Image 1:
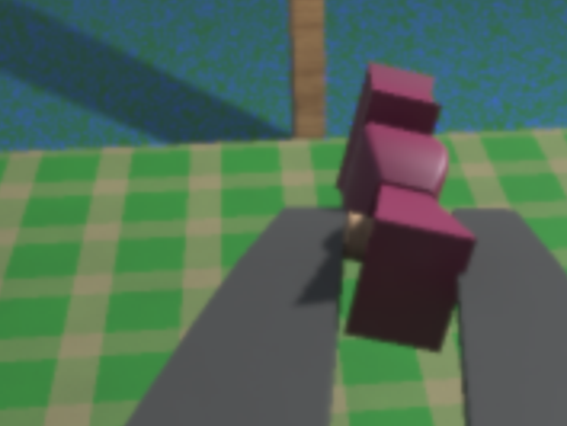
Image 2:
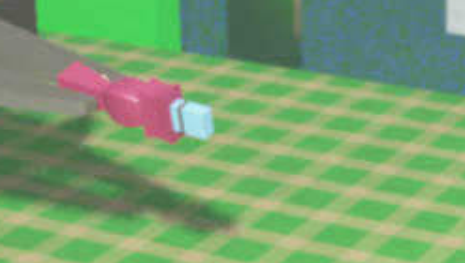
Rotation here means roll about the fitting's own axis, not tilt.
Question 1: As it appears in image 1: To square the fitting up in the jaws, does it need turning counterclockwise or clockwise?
counterclockwise
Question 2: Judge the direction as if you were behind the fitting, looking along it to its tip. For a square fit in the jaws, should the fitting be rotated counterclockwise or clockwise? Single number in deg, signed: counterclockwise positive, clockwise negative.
+15
